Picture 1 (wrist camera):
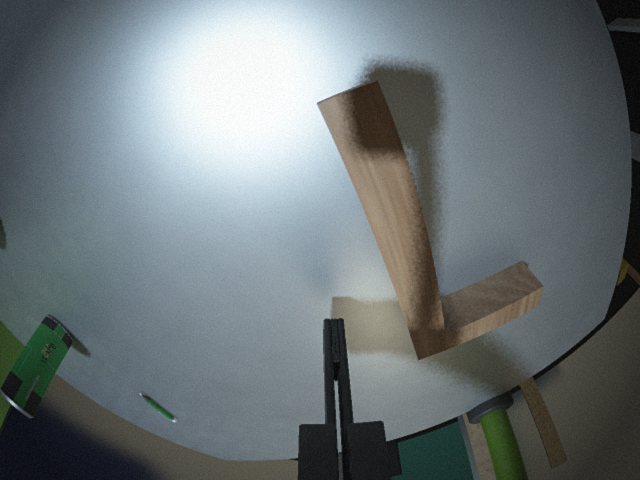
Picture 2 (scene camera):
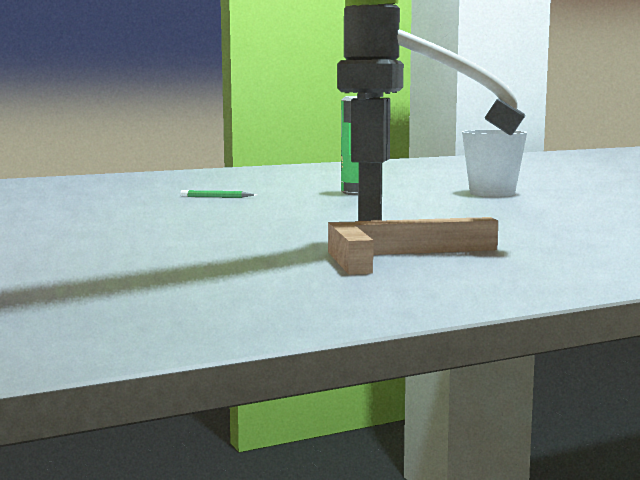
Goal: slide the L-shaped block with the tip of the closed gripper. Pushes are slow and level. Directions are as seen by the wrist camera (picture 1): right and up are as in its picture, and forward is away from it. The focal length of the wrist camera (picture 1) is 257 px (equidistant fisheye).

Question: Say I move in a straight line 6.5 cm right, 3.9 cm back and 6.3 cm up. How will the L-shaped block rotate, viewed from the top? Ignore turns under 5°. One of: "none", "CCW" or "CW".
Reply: CW

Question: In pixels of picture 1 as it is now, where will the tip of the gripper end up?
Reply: [474, 217]
